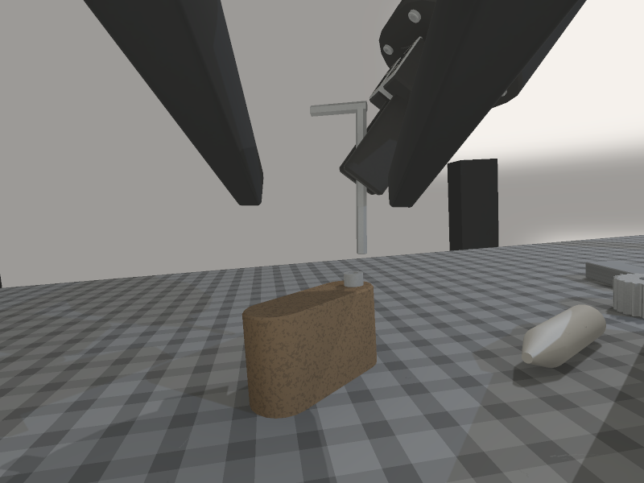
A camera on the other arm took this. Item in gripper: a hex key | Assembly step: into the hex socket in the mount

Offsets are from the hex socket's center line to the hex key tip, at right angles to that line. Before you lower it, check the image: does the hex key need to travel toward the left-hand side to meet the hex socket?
Yes

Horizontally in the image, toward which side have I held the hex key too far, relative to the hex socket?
The right.

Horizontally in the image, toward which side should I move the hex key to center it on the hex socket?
The left.

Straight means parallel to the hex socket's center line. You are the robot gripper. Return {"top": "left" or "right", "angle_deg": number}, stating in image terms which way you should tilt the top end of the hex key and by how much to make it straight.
{"top": "left", "angle_deg": 2.6}
